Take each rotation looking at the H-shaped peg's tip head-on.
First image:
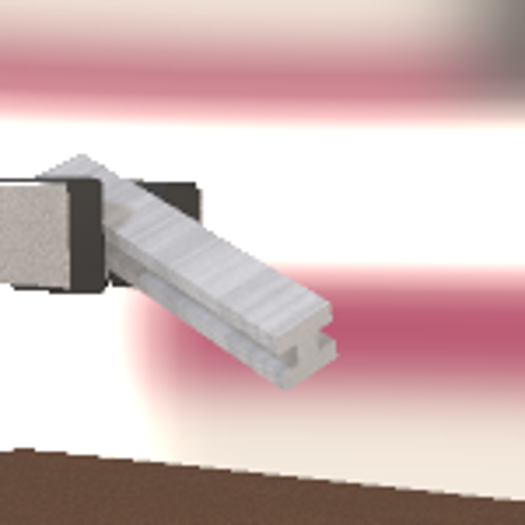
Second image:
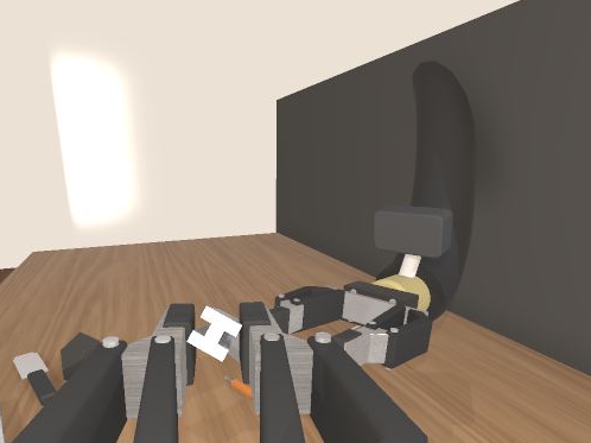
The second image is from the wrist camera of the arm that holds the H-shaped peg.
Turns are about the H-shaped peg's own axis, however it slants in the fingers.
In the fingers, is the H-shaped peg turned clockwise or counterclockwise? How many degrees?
counterclockwise, 29.9°
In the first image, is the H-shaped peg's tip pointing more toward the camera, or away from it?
toward
